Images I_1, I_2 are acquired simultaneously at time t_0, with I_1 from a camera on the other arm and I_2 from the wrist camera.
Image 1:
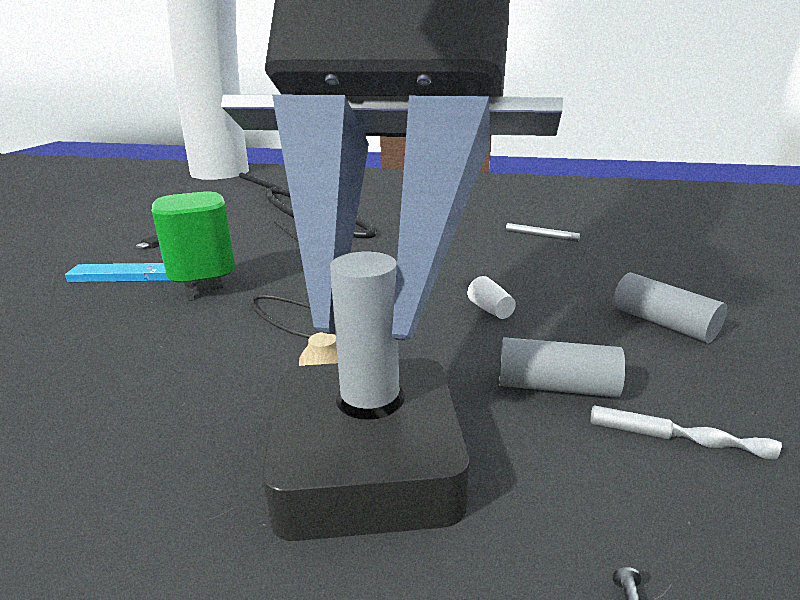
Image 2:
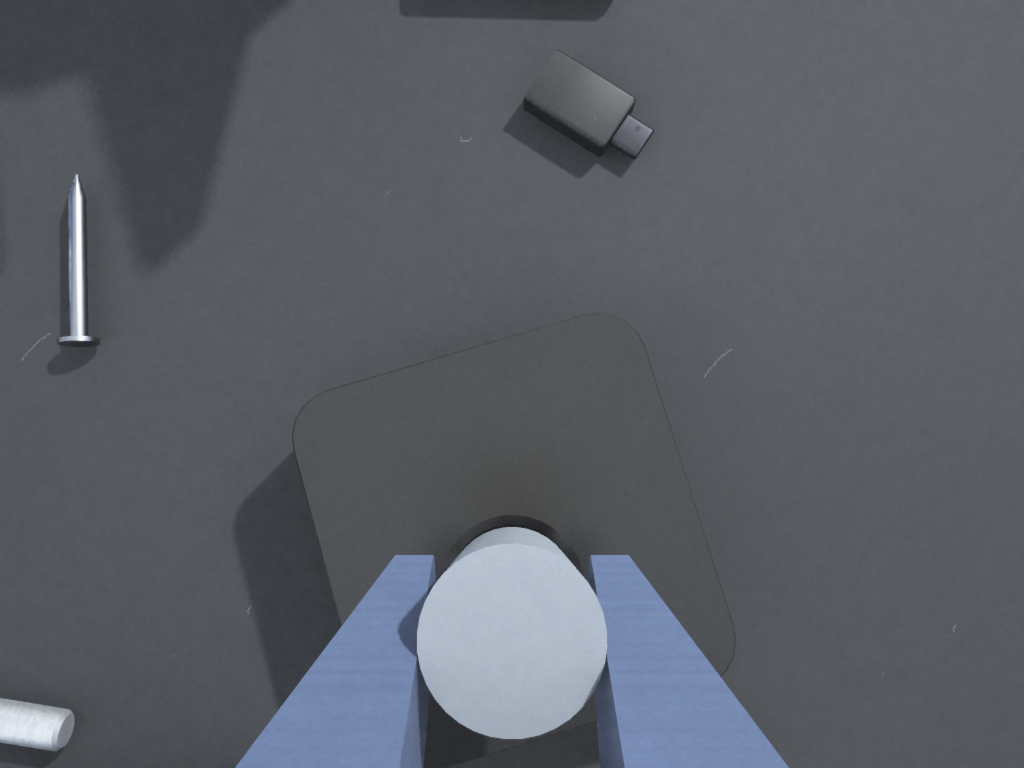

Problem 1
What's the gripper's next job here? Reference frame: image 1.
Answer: It's lined up and straight, so guide it straight in.
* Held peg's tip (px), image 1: (369, 390)
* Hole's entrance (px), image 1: (370, 397)
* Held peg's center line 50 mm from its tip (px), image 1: (364, 277)
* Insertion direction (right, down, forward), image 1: [0.01, 0.89, 0.45]
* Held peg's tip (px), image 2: (512, 591)
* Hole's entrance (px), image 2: (511, 589)
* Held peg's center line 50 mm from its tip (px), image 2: (512, 633)
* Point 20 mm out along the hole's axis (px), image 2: (511, 602)
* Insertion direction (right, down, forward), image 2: [0.00, 0.11, 0.99]
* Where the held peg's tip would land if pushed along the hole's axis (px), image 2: (512, 589)
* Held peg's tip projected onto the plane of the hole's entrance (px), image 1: (370, 397)
